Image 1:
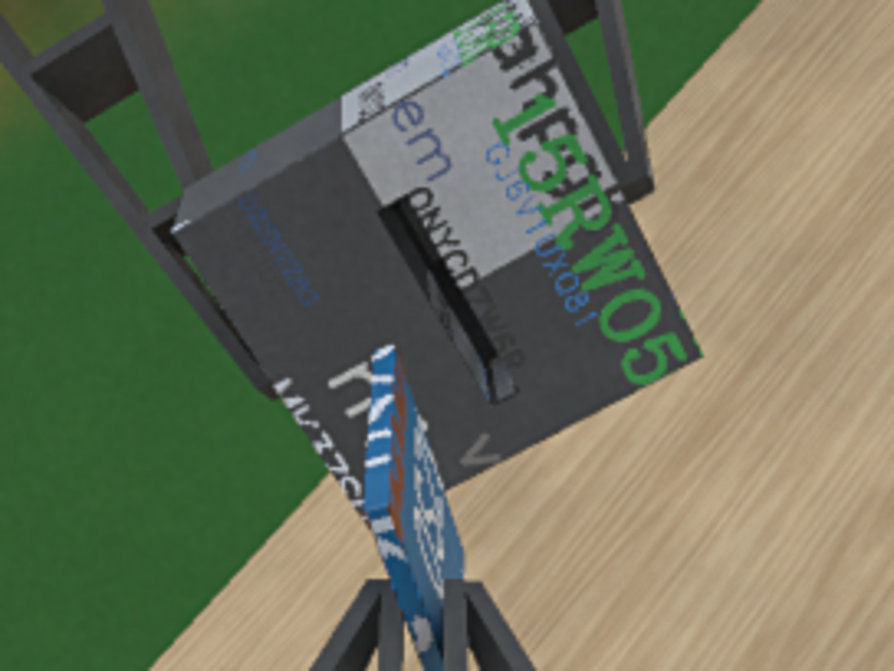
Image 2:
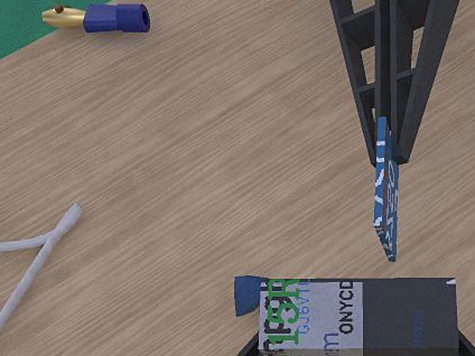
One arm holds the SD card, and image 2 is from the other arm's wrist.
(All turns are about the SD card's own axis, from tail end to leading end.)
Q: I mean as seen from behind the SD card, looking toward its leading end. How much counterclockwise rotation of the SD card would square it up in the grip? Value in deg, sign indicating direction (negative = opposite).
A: -17

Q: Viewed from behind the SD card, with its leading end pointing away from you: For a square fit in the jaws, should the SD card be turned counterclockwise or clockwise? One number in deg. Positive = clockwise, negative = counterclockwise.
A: +17
